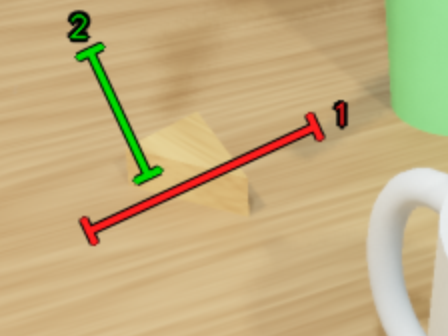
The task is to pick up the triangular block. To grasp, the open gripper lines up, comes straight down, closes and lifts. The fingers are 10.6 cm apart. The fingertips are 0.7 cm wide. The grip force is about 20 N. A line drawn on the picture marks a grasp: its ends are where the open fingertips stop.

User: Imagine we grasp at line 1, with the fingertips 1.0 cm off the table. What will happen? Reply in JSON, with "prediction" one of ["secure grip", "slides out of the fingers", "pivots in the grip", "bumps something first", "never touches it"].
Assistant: {"prediction": "secure grip"}
